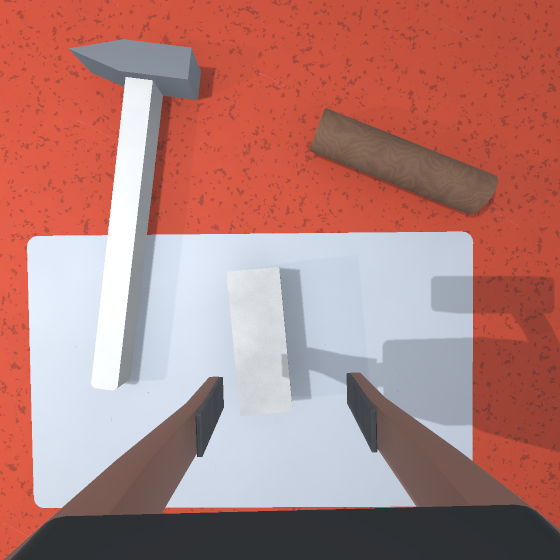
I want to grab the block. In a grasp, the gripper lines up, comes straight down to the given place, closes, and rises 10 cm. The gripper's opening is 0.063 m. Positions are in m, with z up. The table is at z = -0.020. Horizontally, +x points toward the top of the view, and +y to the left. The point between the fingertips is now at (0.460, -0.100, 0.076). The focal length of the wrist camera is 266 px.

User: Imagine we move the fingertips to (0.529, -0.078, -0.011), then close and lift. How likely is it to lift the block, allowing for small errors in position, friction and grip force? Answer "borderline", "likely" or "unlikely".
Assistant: borderline
